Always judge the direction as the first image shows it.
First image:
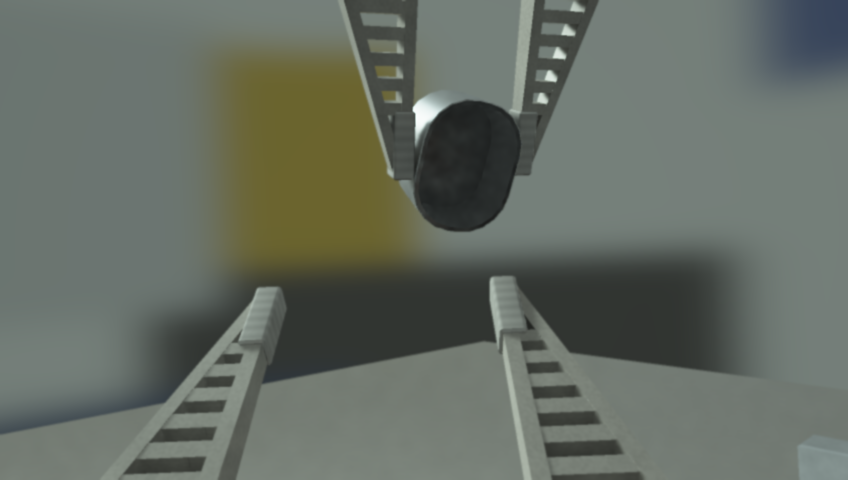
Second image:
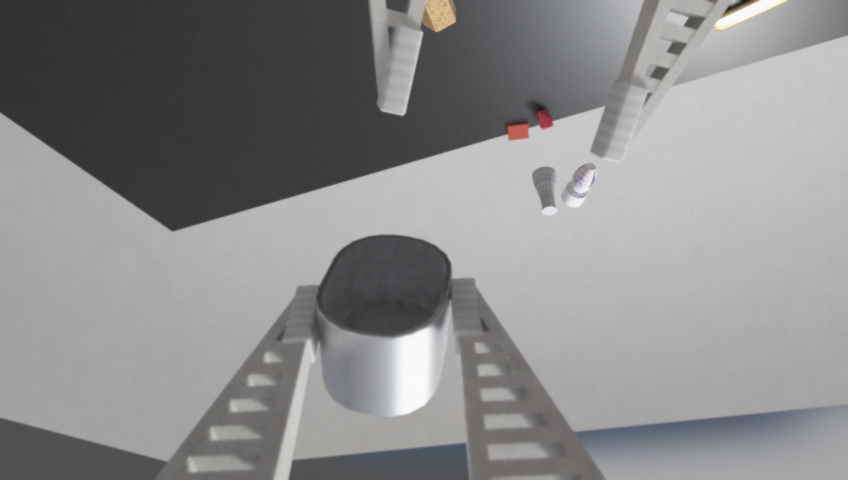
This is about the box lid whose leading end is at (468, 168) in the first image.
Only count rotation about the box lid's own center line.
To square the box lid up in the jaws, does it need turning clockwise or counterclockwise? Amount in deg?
counterclockwise, 11 degrees
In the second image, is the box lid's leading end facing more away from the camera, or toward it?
toward
